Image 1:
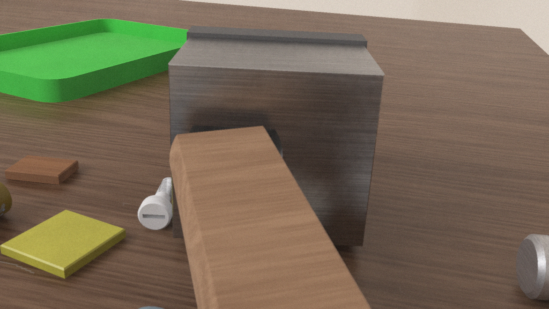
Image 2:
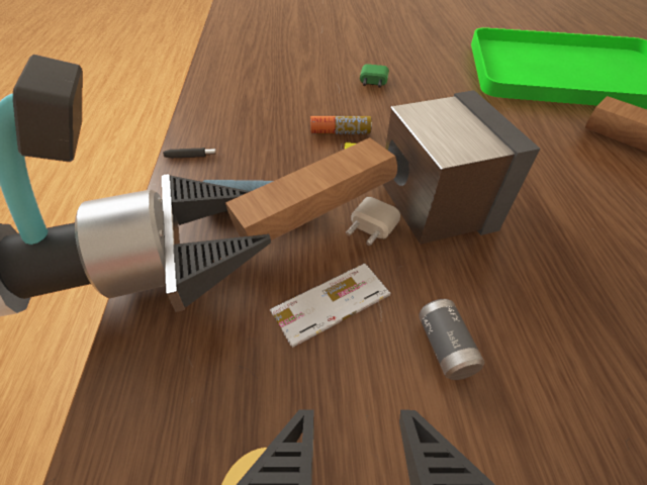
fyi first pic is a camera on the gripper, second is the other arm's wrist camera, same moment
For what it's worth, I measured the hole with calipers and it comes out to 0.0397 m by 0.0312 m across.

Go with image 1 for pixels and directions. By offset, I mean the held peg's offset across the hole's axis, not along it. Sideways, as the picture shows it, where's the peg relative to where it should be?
Too far left

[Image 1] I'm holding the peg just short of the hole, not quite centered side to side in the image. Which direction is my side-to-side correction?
Rightward.

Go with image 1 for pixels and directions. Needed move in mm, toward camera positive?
-3.4 mm

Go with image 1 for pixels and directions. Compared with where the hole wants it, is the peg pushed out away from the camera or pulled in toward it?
Pulled in

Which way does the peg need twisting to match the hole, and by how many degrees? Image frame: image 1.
Clockwise, 3°

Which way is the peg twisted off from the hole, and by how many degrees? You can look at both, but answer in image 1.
Counterclockwise, 3°

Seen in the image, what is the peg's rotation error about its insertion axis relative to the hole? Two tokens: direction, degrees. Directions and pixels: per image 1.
anticlockwise 3

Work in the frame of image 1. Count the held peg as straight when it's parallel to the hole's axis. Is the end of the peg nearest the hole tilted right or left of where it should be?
left
